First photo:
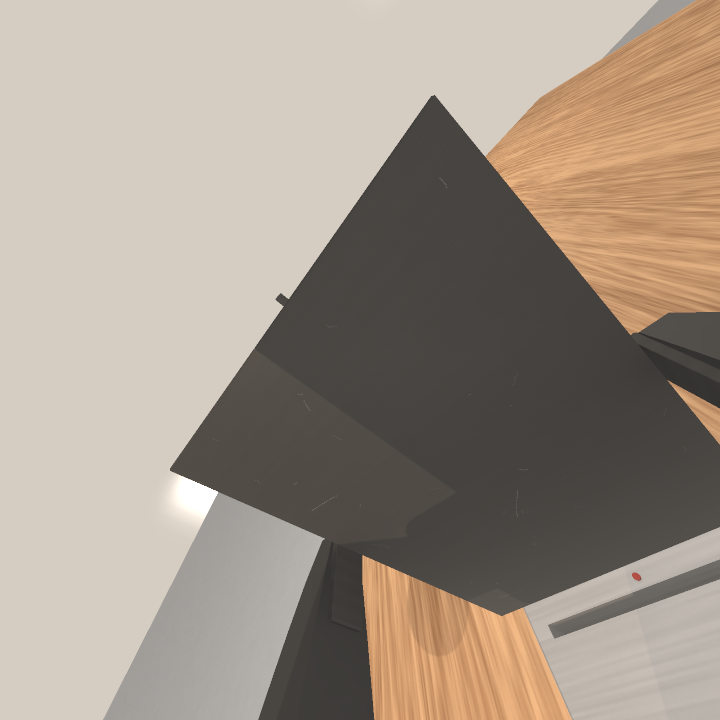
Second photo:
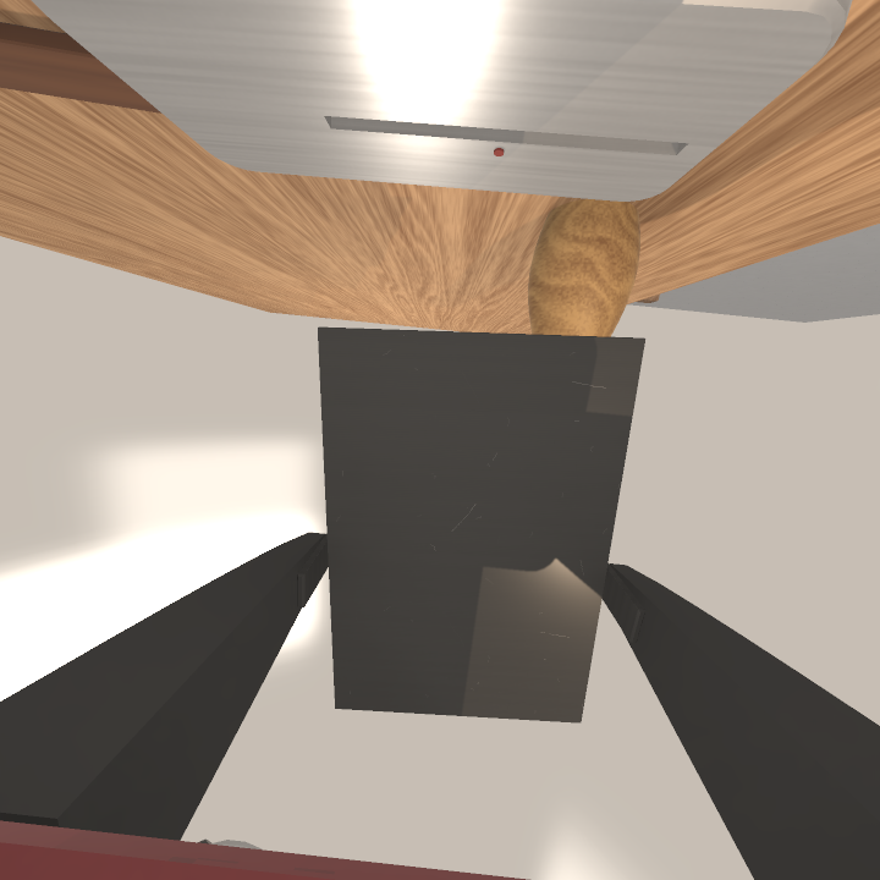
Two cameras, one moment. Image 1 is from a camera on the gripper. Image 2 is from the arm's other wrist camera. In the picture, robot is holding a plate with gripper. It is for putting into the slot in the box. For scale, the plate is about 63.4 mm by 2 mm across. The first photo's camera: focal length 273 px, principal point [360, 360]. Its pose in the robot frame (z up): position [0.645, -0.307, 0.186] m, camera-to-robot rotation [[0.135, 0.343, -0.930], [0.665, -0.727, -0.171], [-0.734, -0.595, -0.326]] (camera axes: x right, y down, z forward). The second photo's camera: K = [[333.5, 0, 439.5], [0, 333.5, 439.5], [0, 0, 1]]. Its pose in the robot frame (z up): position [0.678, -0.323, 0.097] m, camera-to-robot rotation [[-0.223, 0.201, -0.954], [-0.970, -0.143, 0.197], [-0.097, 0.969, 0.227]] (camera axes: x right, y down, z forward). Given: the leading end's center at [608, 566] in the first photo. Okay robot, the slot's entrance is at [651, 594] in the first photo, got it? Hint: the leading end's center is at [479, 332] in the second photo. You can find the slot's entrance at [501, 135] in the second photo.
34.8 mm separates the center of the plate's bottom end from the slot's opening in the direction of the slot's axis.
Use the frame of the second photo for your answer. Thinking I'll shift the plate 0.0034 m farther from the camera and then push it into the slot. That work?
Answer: Not yet. Swing the plate's tail end 4° left, pivoting on its leading end. Then make that move, and push it straight in.
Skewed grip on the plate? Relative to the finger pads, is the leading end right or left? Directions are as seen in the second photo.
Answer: Left
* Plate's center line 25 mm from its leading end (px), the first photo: [550, 528]
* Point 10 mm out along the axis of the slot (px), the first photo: [637, 583]
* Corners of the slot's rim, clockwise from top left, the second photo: [323, 115], [688, 143], [676, 155], [330, 128]
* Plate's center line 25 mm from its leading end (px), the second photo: [472, 455]
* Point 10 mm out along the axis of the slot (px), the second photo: [494, 197]
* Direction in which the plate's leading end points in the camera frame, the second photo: [0.04, -0.97, -0.23]
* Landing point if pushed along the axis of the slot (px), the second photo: [504, 122]
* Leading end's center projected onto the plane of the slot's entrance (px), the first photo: [662, 609]
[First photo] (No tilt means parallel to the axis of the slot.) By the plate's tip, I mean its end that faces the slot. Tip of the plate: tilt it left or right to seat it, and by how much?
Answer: Left by 4°
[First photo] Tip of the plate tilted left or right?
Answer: Right
